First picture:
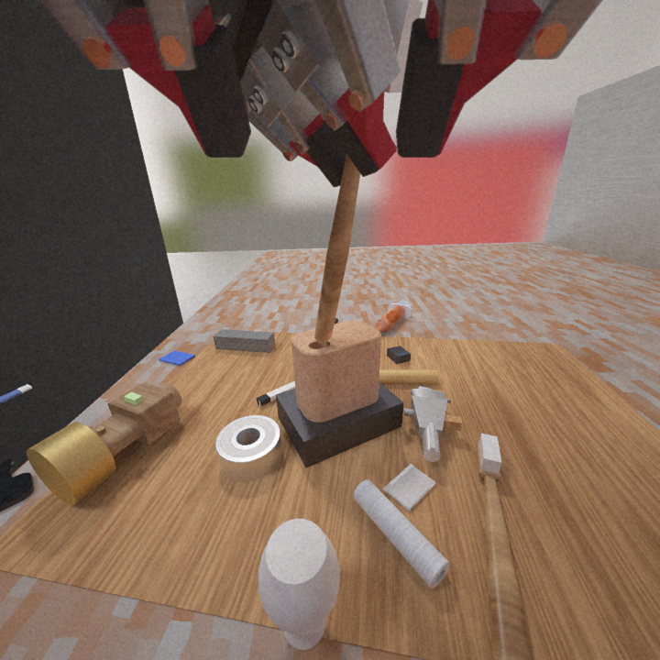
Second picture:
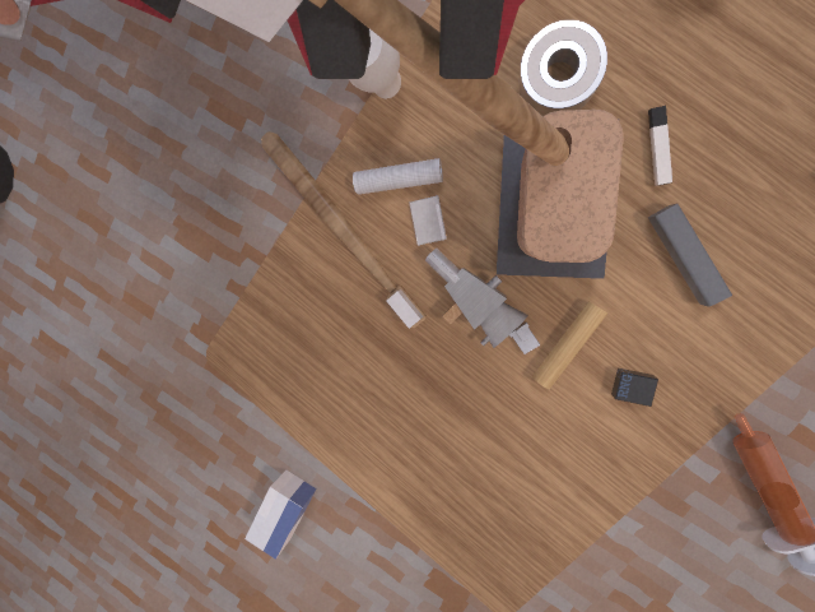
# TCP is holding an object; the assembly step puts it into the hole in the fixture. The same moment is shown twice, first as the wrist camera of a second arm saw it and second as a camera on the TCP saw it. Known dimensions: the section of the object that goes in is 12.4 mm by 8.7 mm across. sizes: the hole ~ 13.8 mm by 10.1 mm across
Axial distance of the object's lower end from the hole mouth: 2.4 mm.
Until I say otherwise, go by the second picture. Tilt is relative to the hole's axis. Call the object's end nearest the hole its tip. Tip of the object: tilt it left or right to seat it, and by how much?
Left by 22°
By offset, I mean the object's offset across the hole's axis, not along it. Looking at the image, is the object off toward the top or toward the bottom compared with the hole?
It's off toward the bottom of the image.
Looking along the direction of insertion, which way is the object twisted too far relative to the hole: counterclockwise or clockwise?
counterclockwise
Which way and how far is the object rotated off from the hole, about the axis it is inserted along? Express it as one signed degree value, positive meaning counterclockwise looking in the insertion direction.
+27°
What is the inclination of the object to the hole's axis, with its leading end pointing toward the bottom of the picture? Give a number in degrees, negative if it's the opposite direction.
1
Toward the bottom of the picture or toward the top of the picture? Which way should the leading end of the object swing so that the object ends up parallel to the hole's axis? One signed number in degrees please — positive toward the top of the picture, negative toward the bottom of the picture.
1
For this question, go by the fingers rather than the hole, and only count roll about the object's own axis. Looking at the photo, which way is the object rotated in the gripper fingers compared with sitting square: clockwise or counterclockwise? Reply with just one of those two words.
counterclockwise
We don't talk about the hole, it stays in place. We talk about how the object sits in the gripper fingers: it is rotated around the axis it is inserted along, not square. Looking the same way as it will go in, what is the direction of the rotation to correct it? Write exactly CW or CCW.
CW
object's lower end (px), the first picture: [322, 340]
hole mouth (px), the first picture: [319, 344]
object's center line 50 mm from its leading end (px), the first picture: [334, 273]
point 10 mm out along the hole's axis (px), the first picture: [318, 329]
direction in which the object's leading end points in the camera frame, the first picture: [-0.12, 0.72, 0.68]
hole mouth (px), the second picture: [557, 146]
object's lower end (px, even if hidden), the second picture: [558, 151]
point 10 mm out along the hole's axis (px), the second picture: [561, 139]
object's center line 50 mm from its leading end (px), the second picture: [511, 114]
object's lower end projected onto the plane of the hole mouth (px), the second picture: [557, 152]
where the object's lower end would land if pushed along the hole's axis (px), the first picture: [322, 343]
